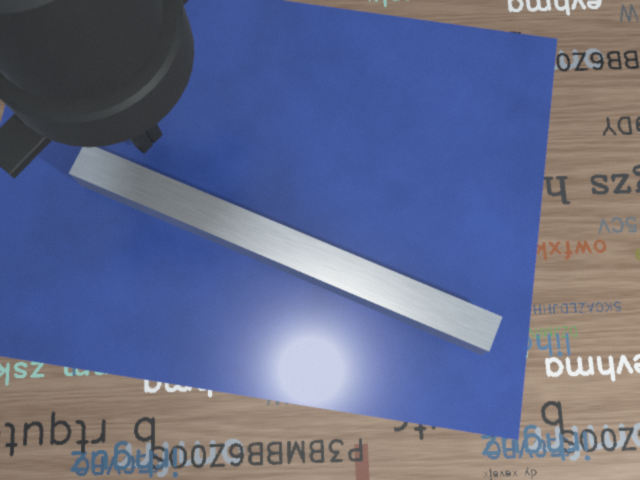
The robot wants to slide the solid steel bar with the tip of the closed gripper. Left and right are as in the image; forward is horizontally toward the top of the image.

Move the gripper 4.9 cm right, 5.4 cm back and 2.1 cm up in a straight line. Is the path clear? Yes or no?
No
